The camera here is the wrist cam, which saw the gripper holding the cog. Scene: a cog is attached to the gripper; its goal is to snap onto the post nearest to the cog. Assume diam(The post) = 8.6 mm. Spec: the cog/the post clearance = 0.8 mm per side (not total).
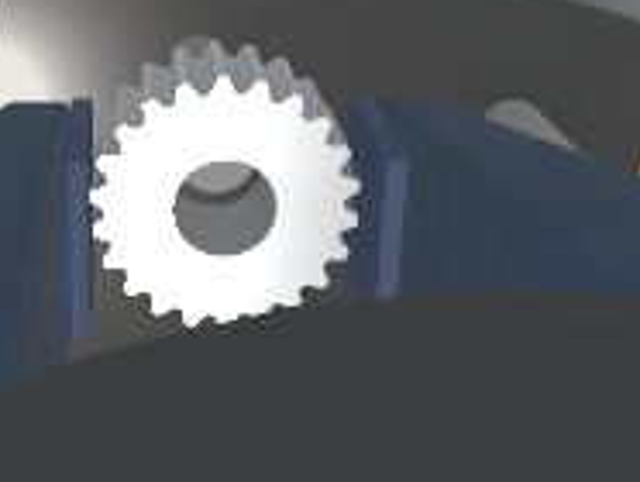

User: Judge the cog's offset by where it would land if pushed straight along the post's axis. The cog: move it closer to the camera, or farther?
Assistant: Closer
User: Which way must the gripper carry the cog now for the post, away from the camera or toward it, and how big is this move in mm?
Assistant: Toward the camera, 1 mm.
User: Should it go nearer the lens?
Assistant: Yes
